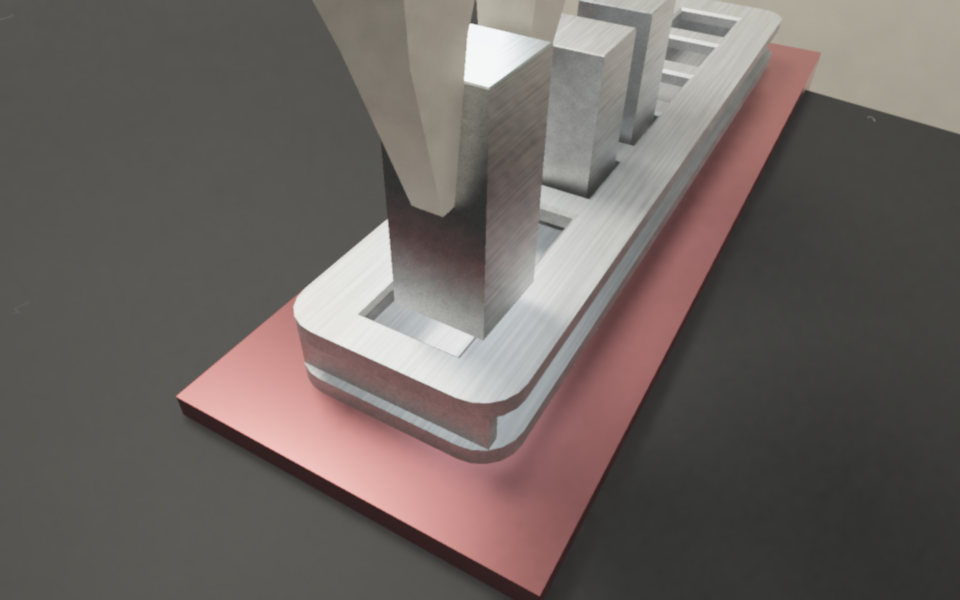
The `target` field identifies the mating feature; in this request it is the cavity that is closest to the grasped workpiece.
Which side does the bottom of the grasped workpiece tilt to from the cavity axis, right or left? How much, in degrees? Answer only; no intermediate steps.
0.0°

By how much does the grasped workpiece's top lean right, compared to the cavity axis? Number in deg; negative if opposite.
0.0

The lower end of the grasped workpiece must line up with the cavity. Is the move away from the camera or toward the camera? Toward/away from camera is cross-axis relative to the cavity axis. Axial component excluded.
away

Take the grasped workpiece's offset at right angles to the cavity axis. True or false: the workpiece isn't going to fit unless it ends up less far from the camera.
False
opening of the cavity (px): [439, 300]
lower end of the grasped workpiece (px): [465, 293]
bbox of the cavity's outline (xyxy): [363, 255, 512, 353]
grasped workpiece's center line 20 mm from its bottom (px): [465, 203]
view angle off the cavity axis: 48.8°
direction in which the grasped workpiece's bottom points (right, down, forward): [-0.01, 0.76, 0.65]
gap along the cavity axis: 4.6 mm
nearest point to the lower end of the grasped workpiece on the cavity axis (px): [439, 282]
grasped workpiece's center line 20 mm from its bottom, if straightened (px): [465, 204]
